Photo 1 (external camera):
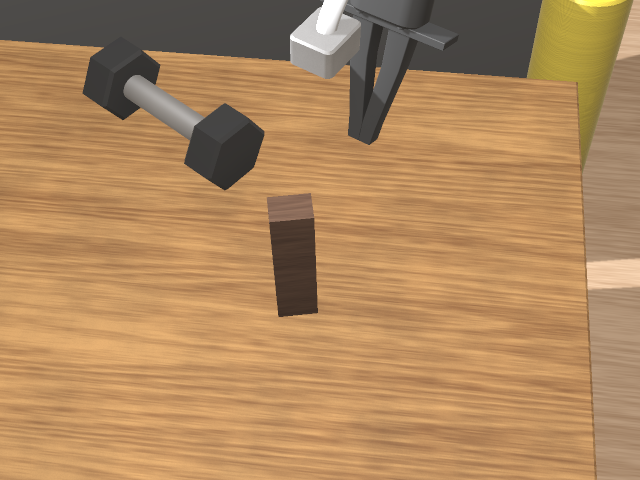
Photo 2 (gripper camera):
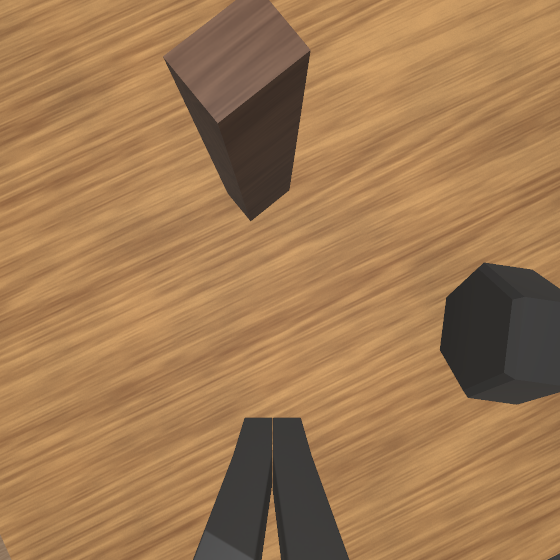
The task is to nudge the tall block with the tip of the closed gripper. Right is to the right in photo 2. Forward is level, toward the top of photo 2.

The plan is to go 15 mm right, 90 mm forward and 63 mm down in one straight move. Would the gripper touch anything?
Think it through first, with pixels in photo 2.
Path of the gripper's tip: (272, 433) to (299, 220)
Height above the table: 85 mm to 21 mm
Nothing is in the way.
Answer: No
